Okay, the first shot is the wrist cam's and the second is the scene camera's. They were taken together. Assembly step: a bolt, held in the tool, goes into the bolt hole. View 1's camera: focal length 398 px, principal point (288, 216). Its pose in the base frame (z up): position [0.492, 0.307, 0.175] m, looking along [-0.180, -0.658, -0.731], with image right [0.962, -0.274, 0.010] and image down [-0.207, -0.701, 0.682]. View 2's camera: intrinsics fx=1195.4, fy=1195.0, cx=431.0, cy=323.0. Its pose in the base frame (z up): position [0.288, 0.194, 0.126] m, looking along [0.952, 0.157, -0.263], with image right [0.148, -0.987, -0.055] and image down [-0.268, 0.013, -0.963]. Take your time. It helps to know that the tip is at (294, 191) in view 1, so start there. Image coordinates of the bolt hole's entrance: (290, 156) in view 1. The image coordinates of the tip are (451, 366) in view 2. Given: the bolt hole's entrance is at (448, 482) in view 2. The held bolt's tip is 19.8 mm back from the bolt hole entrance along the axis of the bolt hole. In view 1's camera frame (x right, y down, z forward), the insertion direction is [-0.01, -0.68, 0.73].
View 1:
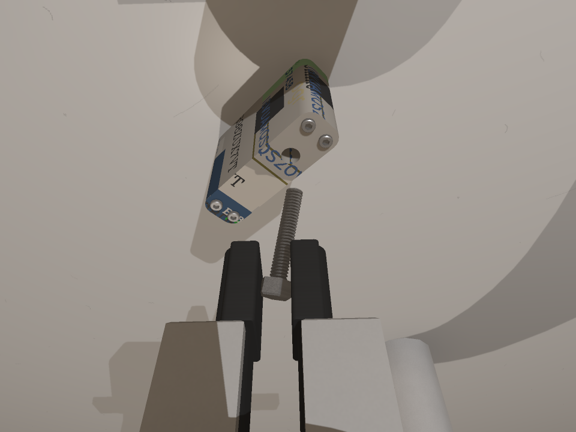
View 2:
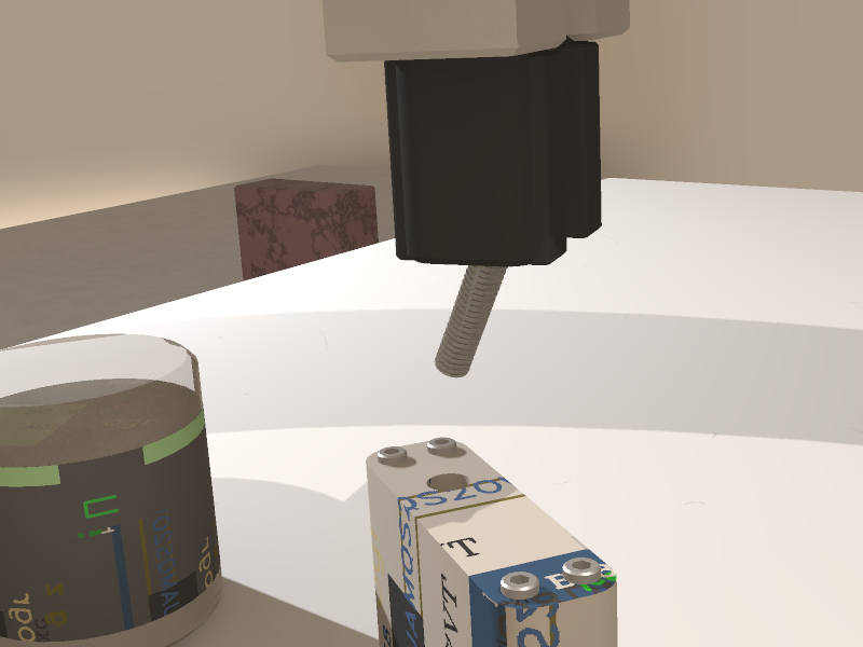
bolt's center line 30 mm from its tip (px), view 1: (278, 274)
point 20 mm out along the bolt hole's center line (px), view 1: (291, 189)
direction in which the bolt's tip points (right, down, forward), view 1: [0.18, -0.92, 0.36]
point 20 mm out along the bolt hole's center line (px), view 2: (442, 367)
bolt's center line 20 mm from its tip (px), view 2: (487, 267)
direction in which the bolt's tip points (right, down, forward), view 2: [-0.26, 0.78, 0.57]
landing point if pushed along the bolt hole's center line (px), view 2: (457, 480)
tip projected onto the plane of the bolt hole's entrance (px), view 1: (293, 158)
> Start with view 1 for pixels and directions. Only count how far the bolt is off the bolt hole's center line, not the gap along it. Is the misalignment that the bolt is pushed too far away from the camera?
Yes
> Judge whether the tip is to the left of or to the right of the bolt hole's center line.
right
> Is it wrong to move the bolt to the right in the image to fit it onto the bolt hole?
Yes
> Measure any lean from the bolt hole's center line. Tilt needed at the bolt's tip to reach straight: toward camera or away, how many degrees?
Away, 26°
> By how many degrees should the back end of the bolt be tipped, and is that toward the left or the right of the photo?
12°, toward the right.
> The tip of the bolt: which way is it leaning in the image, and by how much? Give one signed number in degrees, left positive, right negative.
-12°
